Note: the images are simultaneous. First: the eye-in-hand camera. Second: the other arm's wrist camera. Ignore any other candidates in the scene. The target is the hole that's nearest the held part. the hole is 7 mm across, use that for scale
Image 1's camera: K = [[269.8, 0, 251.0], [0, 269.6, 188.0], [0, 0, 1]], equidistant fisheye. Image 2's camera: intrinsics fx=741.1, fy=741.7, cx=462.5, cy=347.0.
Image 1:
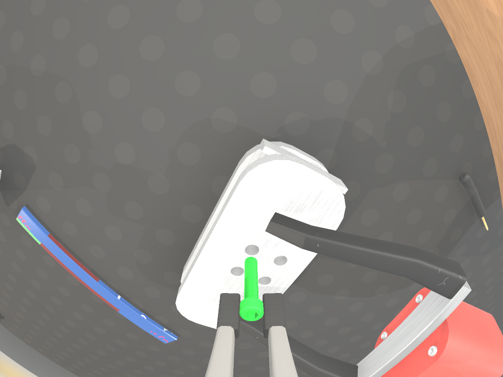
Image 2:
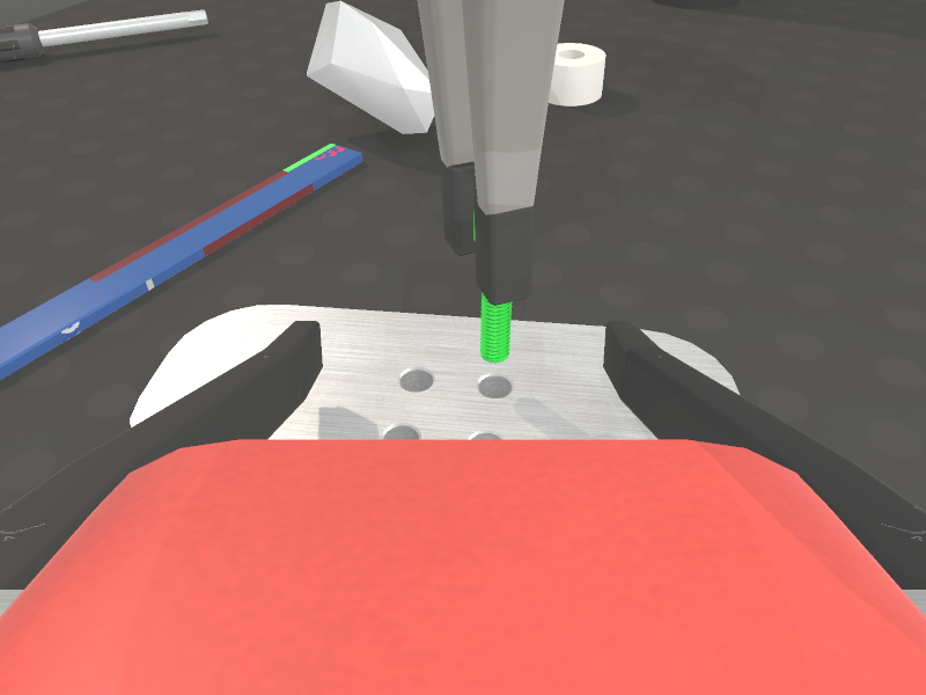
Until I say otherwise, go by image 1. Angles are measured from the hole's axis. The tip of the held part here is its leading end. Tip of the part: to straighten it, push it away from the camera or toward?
Toward
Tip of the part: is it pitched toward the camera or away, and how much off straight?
Away, 2°
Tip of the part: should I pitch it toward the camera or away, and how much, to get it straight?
Toward, 2°
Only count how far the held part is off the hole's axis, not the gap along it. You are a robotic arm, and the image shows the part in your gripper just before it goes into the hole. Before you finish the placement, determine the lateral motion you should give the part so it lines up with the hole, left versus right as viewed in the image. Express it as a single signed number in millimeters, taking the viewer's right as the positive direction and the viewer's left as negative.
+0.8 mm
